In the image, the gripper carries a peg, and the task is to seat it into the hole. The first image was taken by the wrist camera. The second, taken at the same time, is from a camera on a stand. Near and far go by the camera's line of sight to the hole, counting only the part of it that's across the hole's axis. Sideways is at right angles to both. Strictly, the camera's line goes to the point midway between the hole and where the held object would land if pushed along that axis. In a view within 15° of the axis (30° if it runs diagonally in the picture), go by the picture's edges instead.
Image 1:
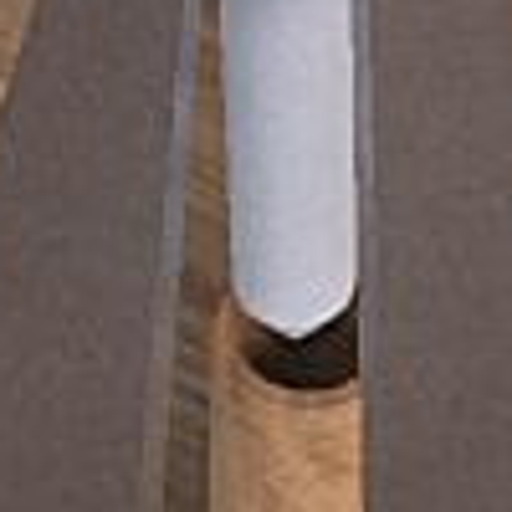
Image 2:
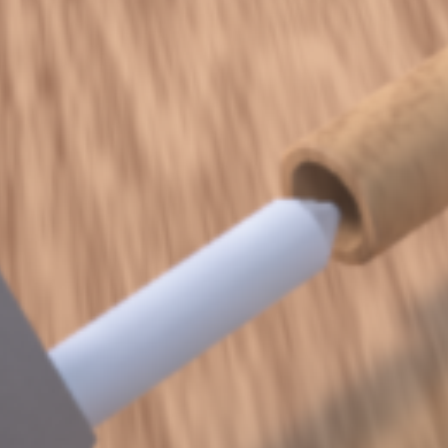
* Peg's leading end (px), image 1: (295, 326)
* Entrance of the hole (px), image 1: (308, 333)
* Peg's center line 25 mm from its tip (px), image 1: (287, 20)
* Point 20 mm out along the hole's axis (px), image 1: (313, 92)
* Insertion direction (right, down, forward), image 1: [0.00, 0.75, 0.66]
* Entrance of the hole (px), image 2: (326, 206)
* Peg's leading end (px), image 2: (332, 212)
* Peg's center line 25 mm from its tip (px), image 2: (113, 361)
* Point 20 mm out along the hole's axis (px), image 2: (149, 322)
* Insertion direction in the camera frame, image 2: [0.65, -0.42, 0.63]
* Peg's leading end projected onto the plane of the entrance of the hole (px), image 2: (333, 212)
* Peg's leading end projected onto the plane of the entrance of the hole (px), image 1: (295, 327)
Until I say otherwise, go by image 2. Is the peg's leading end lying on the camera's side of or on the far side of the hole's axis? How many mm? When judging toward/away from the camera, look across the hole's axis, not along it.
Camera's side, 0.4 mm
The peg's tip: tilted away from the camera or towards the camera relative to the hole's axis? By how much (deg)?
Away, 1 degree
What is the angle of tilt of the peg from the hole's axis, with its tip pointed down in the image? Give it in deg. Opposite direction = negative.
-1
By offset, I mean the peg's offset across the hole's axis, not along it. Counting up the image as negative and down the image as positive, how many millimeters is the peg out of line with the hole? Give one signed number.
+0.7 mm
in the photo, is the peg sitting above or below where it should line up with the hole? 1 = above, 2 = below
2
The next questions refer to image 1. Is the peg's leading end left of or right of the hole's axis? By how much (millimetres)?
Left, 0.8 mm
